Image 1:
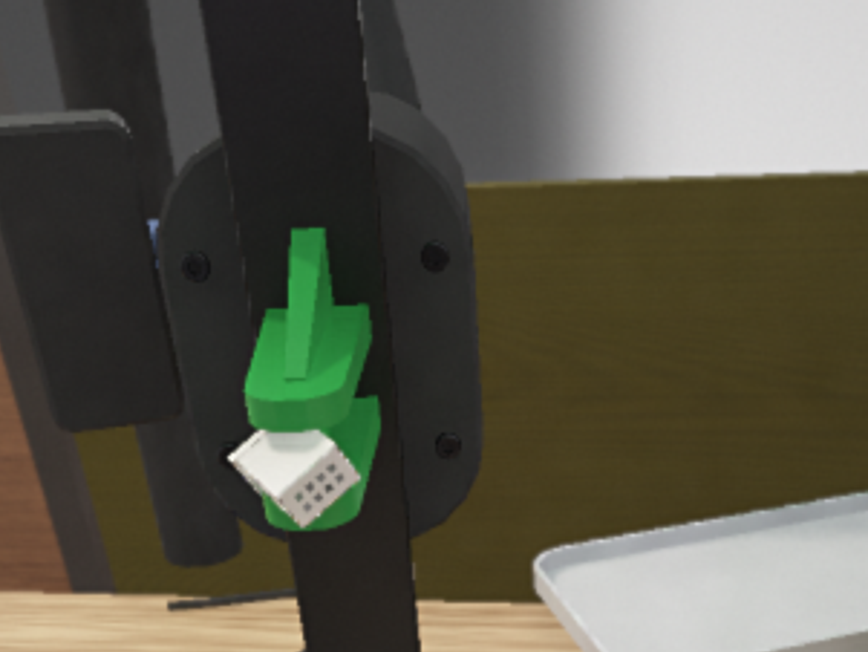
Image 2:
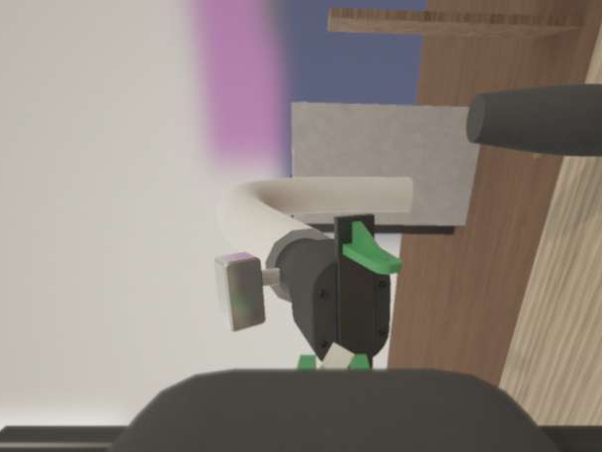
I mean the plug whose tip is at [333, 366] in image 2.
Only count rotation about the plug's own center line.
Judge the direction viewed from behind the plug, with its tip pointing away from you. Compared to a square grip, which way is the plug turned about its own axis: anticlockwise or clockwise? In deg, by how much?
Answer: Clockwise, 30°
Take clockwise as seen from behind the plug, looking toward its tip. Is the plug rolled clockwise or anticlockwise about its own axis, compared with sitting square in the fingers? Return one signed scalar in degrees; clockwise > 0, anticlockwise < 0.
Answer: 30
